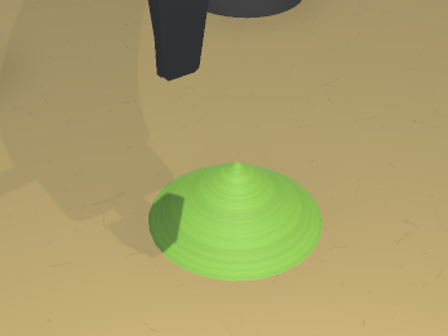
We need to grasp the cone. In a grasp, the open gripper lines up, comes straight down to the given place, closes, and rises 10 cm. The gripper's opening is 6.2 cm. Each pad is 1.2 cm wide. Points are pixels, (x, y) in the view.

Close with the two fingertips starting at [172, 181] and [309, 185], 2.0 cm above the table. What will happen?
It slips out of the fingers as they lift.
